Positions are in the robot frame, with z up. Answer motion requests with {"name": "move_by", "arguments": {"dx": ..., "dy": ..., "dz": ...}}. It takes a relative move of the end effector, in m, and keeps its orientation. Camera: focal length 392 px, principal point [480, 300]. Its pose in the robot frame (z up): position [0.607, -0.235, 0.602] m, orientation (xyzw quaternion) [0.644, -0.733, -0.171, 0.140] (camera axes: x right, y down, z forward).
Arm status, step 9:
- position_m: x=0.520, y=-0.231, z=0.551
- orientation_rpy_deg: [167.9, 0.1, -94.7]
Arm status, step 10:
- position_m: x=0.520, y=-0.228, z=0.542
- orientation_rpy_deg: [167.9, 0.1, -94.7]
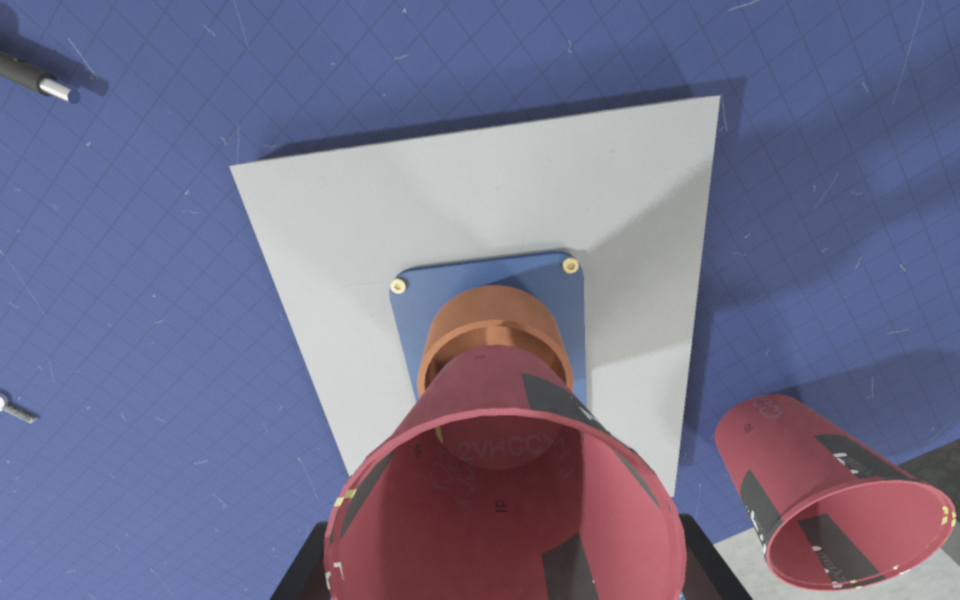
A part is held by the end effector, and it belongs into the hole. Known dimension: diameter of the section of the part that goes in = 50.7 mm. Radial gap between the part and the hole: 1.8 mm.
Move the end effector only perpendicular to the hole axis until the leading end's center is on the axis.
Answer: {"name": "move_by", "arguments": {"dx": 0.003, "dy": 0.000, "dz": 0.000}}

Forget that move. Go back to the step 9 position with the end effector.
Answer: {"name": "move_by", "arguments": {"dx": 0.000, "dy": -0.003, "dz": 0.009}}

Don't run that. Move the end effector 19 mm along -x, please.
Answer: {"name": "move_by", "arguments": {"dx": -0.019, "dy": 0.000, "dz": 0.000}}
